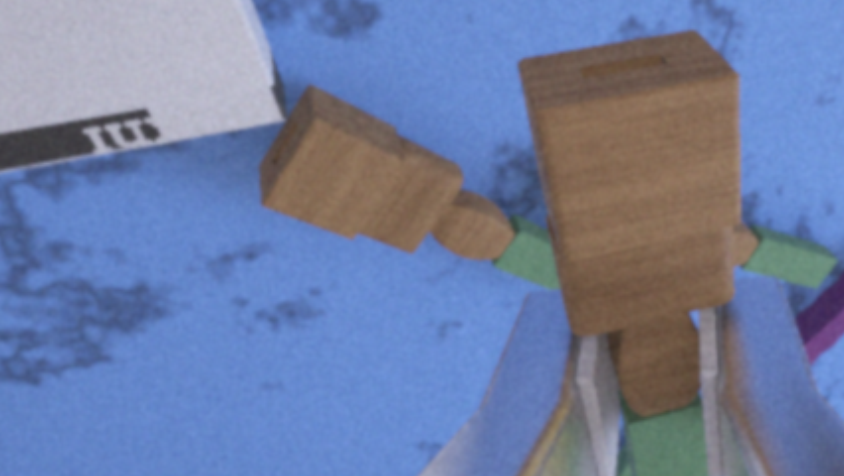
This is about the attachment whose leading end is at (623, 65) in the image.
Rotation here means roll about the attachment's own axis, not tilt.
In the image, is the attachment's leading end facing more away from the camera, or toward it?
Toward
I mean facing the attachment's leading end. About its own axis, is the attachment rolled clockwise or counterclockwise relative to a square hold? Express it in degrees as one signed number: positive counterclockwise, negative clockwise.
16.6
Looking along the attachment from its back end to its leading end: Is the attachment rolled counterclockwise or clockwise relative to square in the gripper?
Clockwise
